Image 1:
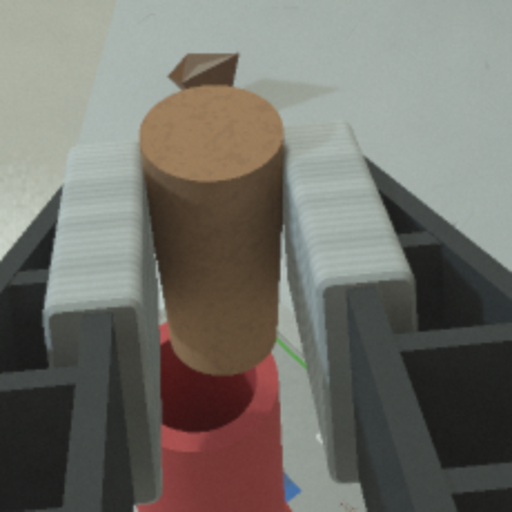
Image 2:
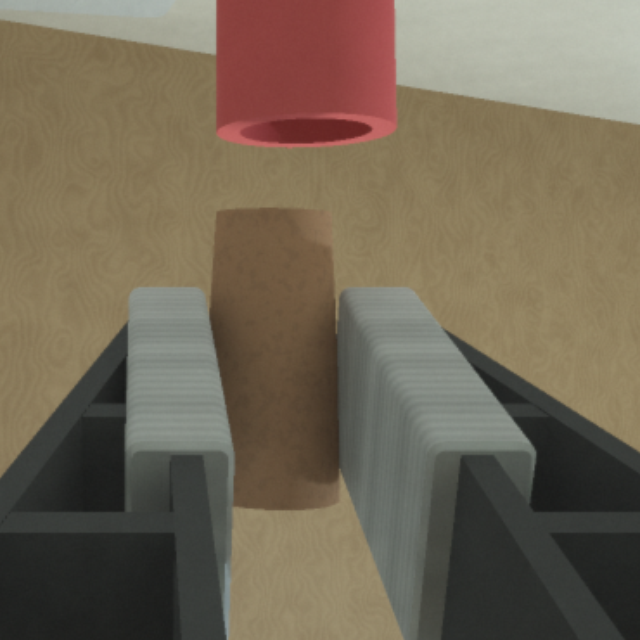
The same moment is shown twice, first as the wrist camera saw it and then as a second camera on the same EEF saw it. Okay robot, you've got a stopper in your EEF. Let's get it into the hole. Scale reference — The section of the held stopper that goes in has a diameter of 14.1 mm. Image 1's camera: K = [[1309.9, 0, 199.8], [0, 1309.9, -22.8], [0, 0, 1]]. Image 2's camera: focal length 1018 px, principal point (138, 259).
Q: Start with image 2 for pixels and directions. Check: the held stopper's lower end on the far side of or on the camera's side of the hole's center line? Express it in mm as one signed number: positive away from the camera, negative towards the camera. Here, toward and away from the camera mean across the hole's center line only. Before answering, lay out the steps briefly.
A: Image 2: tip at (273, 212), hole at (305, 131)
Image 1: tip at (223, 331), hole at (197, 380)
Let g be the gap along the axis, d the offset away from image 2's camera, and s the offset to the right in image 2
s ≈ -3.6 mm
In image 2 it looks 8.7 mm out along the axis: 0.98 g + 0.19 d = 8.7
In image 1 it looks 5.0 mm out along the axis: 0.6 g + 0.79 d - 0.1 s = 5.0
Solving: g = 9.1 mm, d = -1.0 mm
=> -1.0

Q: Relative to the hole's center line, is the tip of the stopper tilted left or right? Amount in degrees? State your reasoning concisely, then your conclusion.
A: Tip at (273, 212)
30 mm back along its center line: (269, 489)
If it were straight, that would be at (276, 491)
The difference has a component of 6.4 px left
At about 9.37 px/mm, that's 6.4 / 9.37 = 0.7 mm
Its back end leans asin(0.7 / 30) = 1° that way, so its tip points right
=> 1° right

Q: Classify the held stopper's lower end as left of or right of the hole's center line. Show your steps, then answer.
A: Tip at (273, 212), hole at (305, 131)
Gap along the axis ≈ 9.0 mm
Pushed straight in, it lands at (272, 131)
Its miss has a component of 32.7 px left
Scale that way ≈ 9.19 px/mm
Offset = 32.7 / 9.19 = 3.6 mm
=> left

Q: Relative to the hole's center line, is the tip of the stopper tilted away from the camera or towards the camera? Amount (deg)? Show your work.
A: If it were straight, the stopper would be seen about 84° from end-on
It's seen about 85° from end-on
Its back end leans 85 - 84 = 1° away from the camera, so its tip points towards the camera
=> 1° towards
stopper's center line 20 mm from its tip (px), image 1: (215, 206)
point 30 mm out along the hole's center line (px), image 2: (308, 406)
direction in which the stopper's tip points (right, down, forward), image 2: [0.02, -1.00, 0.03]
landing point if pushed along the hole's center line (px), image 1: (227, 380)

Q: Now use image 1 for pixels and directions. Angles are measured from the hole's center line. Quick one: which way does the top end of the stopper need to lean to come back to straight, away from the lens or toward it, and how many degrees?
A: Toward the lens, 2°

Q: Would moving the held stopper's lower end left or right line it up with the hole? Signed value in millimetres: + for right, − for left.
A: -3.7

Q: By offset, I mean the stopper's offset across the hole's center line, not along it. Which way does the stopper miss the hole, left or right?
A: right
